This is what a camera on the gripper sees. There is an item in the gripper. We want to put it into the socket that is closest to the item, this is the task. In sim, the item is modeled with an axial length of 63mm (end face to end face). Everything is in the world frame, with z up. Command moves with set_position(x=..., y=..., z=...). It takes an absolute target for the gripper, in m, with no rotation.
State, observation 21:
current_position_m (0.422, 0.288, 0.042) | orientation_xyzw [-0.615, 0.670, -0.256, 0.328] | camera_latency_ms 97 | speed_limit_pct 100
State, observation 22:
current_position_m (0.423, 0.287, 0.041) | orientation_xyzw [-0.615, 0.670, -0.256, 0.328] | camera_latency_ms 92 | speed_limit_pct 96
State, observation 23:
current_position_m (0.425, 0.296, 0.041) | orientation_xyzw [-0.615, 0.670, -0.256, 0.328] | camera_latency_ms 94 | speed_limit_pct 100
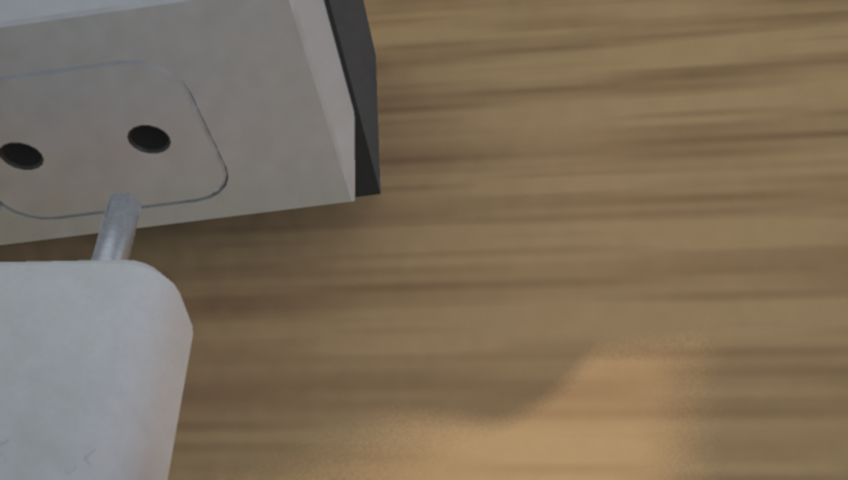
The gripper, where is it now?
(0.425, 0.296, 0.041)
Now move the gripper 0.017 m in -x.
set_position(x=0.408, y=0.296, z=0.041)
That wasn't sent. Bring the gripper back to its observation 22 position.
set_position(x=0.423, y=0.287, z=0.041)
